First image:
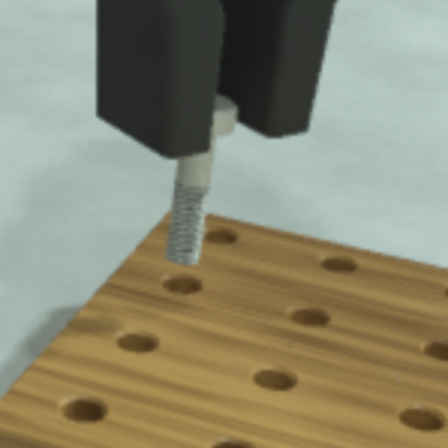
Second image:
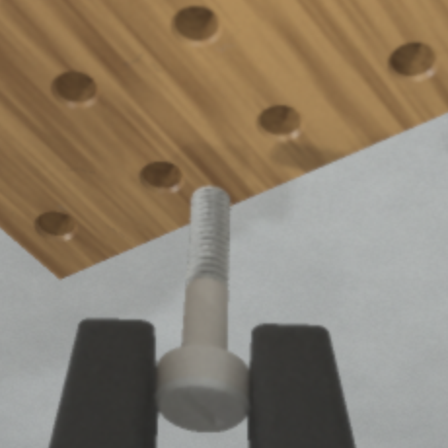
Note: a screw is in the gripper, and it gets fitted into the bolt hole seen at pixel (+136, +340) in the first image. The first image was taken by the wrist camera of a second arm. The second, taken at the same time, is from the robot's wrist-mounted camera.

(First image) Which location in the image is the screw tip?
(182, 258)

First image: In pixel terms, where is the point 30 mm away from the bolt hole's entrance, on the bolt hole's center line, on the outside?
(153, 176)

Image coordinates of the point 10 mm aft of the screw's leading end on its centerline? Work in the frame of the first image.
(189, 204)

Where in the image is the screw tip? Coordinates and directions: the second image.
(211, 198)

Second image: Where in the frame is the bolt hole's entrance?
(280, 123)

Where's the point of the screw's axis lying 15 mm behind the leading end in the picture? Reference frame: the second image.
(206, 297)

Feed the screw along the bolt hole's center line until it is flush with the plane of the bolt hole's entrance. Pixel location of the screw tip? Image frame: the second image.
(211, 138)

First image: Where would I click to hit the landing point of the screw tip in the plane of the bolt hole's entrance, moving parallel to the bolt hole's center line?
(175, 316)

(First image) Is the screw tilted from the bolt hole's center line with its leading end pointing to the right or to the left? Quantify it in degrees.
left, 1 deg

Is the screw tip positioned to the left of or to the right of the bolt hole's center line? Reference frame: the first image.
right

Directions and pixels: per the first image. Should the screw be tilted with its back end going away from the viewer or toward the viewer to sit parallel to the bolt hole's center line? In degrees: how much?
toward, 2 deg

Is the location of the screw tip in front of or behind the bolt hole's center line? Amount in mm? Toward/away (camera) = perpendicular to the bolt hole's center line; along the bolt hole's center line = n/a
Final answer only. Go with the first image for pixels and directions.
behind, 10 mm

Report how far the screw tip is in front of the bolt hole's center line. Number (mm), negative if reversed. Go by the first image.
-10

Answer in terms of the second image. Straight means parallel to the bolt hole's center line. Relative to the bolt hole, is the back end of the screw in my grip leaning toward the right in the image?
No
